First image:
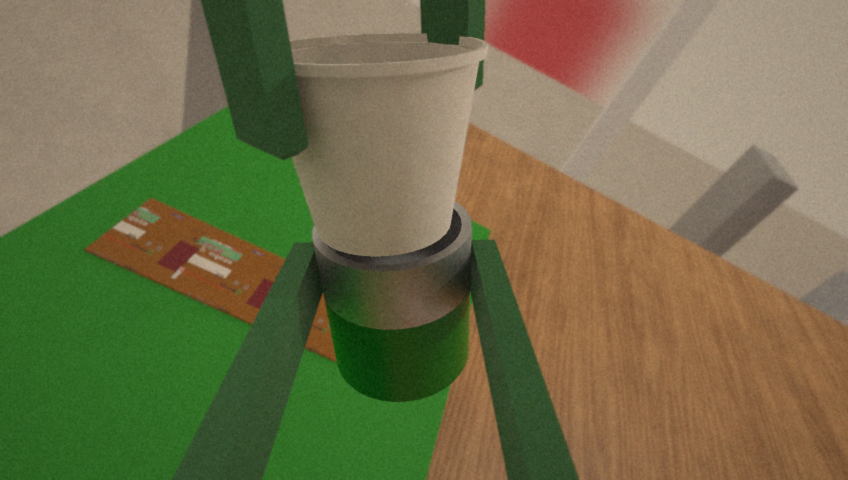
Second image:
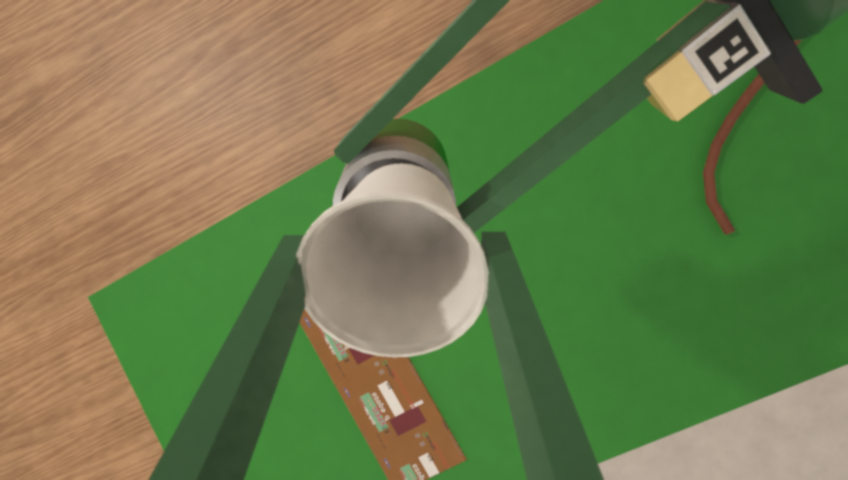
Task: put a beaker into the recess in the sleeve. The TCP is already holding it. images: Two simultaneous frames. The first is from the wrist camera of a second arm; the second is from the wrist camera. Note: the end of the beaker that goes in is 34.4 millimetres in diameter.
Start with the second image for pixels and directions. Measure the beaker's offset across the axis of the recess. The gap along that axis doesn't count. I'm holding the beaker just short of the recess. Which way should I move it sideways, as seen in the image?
Left.

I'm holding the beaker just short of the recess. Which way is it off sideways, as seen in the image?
Right.

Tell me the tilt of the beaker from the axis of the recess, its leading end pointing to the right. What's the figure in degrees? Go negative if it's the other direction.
3

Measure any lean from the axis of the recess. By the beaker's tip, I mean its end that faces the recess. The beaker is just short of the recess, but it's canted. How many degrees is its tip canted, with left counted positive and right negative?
-3°

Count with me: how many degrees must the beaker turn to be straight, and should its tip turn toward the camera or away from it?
2 degrees, away from the camera.

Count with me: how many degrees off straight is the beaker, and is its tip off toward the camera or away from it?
2 degrees, toward the camera.

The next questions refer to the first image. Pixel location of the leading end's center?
(384, 221)

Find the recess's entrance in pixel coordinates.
(392, 224)

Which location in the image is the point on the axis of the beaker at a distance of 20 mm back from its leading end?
(378, 146)

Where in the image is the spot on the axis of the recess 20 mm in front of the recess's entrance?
(386, 152)

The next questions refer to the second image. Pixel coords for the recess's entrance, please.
(394, 210)

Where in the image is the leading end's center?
(402, 212)

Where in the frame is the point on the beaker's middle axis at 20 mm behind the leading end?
(398, 241)

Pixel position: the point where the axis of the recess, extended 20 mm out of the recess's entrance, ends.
(392, 237)

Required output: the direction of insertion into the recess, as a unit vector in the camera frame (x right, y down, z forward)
[-0.02, -0.45, 0.89]

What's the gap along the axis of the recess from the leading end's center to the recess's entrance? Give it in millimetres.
2 mm

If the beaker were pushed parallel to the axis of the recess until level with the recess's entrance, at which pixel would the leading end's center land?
(402, 210)

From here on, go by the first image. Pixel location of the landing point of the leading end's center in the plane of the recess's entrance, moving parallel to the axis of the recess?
(384, 228)
